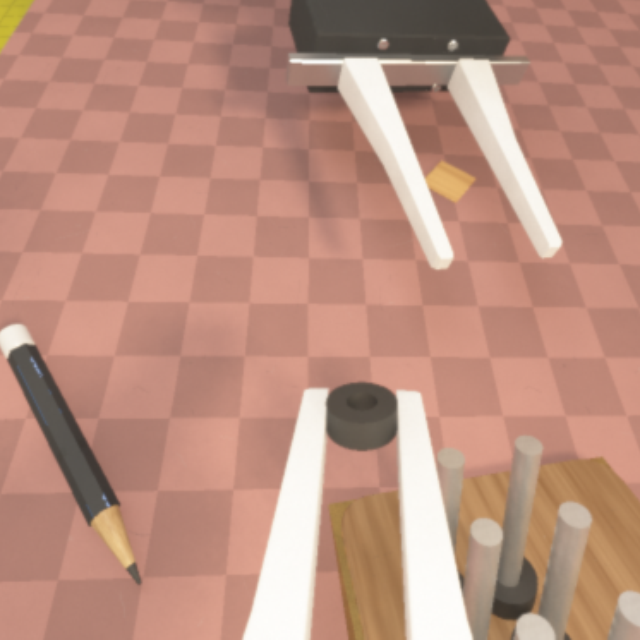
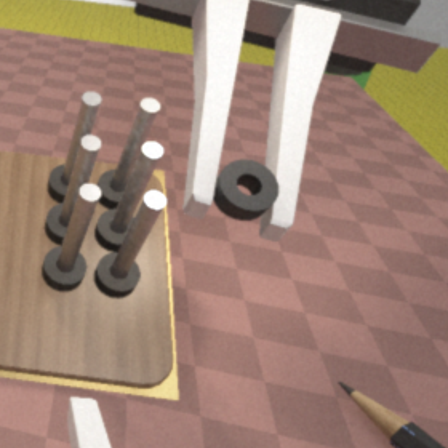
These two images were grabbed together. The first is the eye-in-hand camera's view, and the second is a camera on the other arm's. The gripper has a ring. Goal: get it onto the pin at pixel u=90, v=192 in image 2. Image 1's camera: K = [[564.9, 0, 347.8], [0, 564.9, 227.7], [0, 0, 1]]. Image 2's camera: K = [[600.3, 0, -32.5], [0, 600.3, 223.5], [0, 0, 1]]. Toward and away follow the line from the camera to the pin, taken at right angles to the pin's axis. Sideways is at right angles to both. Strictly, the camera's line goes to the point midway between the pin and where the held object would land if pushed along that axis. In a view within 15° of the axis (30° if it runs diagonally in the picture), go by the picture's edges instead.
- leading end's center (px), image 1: (361, 428)
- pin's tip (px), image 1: (528, 445)
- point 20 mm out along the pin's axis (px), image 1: (539, 378)
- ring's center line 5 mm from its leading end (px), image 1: (361, 409)
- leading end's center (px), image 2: (239, 196)
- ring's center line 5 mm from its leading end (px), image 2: (246, 187)
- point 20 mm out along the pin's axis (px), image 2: (104, 150)
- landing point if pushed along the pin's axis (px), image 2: (225, 215)
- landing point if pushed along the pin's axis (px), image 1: (361, 462)

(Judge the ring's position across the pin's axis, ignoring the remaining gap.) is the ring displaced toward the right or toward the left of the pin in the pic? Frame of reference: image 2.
toward the right

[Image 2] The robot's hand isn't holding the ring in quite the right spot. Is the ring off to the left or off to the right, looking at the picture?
It's off to the right.

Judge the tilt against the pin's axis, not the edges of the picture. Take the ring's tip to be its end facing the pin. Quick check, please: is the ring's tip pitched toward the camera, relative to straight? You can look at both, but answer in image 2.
No

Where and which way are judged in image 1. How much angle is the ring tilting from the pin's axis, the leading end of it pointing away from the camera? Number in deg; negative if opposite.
-7

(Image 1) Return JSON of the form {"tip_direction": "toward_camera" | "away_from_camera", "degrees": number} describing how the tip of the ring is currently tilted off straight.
{"tip_direction": "toward_camera", "degrees": 7}
